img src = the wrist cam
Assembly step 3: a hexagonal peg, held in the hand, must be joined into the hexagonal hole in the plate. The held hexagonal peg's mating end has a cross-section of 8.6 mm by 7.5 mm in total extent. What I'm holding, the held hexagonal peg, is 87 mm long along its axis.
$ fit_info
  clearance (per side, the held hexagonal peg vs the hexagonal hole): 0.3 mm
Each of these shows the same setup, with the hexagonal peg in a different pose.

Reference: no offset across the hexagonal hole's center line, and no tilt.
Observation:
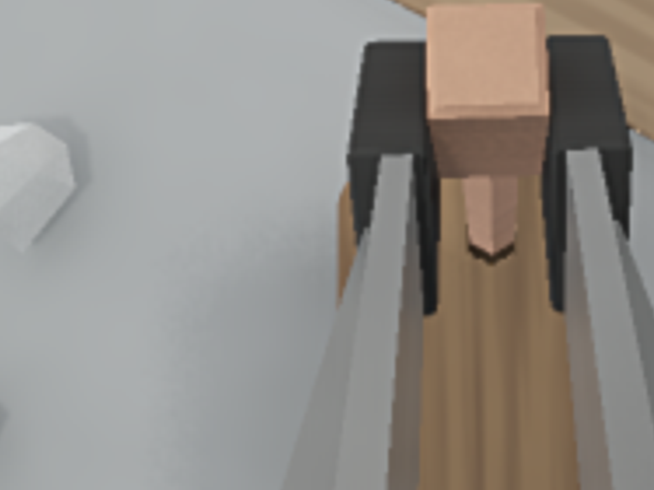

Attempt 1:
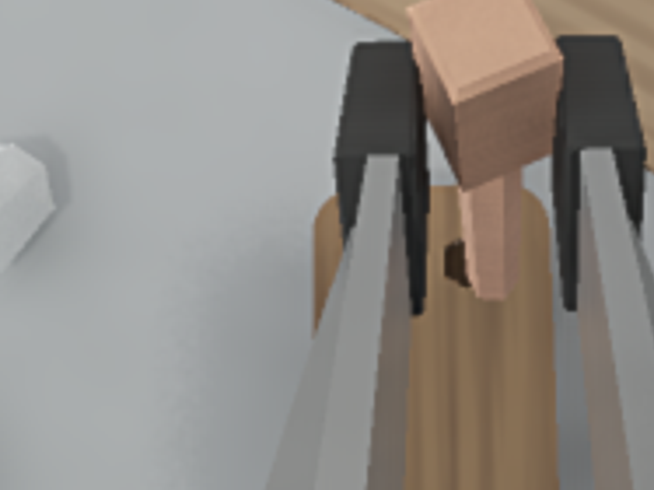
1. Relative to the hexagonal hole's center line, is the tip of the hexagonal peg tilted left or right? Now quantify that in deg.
0°

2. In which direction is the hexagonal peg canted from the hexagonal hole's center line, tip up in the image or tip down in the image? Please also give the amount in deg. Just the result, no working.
8° down
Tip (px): (493, 277)
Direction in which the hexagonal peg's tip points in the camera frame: [0.02, 0.33, 0.94]

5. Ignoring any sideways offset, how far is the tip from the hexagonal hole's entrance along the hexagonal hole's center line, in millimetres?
Unclear when looking along the axis: roughly 3 to 26 mm. A look from the side would help.

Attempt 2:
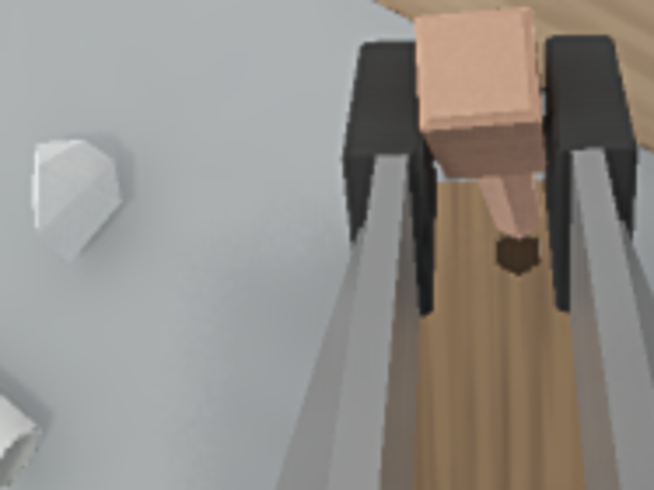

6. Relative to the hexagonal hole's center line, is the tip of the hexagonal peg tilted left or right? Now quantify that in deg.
4° right

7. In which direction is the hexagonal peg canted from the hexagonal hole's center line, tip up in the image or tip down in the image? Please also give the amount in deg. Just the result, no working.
3° up
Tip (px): (517, 214)
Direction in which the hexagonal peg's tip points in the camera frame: [0.07, 0.17, 0.98]

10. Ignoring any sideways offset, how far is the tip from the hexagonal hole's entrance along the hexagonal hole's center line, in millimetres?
Unclear when looking along the axis: roughly 17 to 41 mm. A look from the side would help.

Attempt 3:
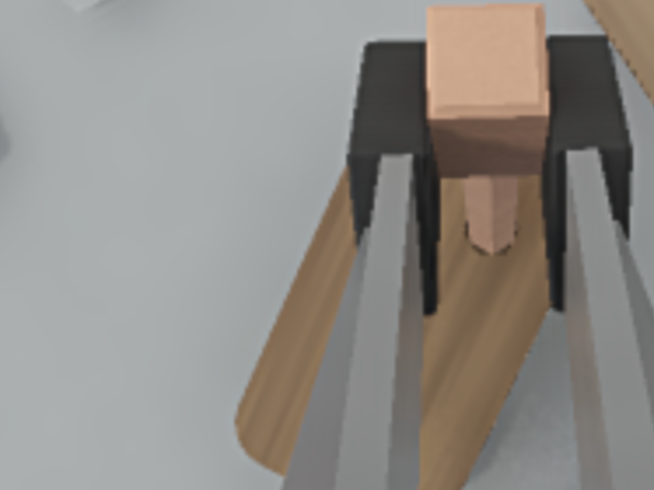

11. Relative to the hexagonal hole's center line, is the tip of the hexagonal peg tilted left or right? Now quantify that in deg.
5° left

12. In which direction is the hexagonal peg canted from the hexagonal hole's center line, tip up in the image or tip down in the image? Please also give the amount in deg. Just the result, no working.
13° down
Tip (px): (491, 229)
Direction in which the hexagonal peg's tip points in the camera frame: [0.01, 0.20, 0.98]

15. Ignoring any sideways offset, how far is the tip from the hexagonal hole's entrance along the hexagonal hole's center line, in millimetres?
Unclear when looking along the axis: roughly 0 to 17 mm. A look from the side would help.

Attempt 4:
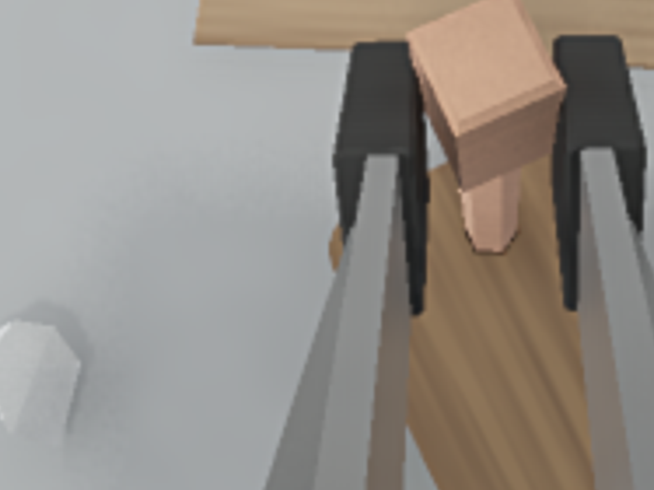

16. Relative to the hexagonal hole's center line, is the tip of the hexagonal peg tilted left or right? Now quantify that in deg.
5° left

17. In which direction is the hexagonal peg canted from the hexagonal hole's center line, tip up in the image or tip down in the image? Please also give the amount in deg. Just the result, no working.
2° down
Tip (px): (491, 229)
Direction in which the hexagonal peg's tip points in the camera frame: [0.01, 0.20, 0.98]

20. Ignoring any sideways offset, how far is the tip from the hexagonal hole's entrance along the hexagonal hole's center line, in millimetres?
Unclear when looking along the axis: roughly 0 to 16 mm. A look from the side would help.

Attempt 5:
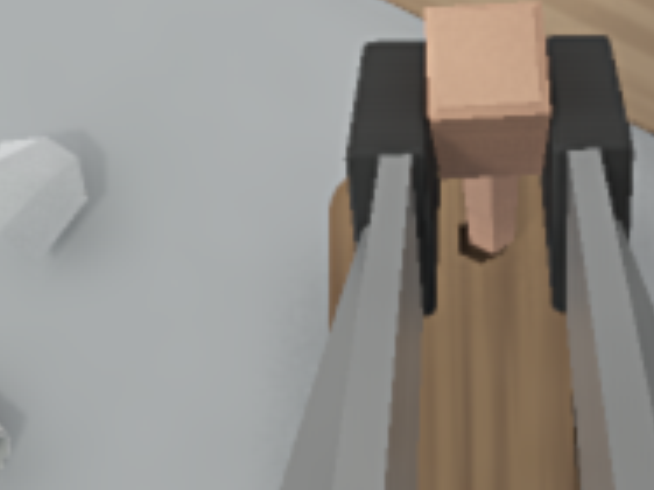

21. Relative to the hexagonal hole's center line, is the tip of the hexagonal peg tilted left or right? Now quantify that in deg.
6° left

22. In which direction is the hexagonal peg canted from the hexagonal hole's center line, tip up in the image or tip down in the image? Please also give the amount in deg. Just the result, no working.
1° up
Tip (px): (491, 229)
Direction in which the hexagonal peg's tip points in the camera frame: [0.01, 0.20, 0.98]

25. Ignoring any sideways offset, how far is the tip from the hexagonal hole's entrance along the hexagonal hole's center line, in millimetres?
Unclear when looking along the axis: roughly 0 to 22 mm. A look from the side would help.

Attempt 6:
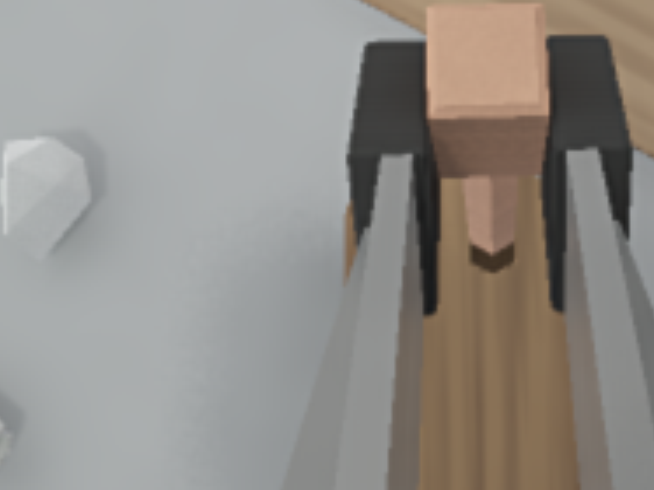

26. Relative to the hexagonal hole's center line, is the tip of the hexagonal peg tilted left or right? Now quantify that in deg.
0°

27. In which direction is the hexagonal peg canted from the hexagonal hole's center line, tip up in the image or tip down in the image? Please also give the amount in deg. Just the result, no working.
0°
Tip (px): (491, 229)
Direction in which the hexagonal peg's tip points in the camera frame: [0.01, 0.20, 0.98]

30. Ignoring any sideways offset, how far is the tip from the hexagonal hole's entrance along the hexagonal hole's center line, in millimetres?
Unclear when looking along the axis: roughly 12 to 36 mm. A look from the side would help.

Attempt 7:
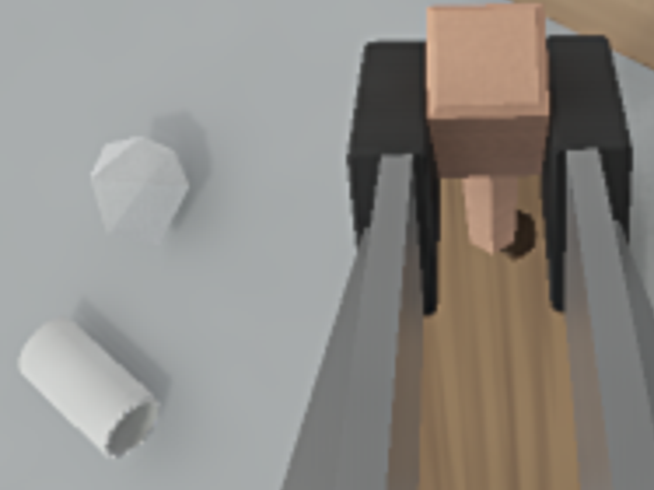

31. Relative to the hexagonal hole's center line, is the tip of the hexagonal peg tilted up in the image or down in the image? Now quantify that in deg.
11° down

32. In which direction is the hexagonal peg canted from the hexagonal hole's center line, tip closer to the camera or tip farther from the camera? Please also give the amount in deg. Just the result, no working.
25° farther
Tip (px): (491, 229)
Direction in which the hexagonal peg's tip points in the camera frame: [0.01, 0.20, 0.98]
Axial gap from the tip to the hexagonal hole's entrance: 11.3 mm
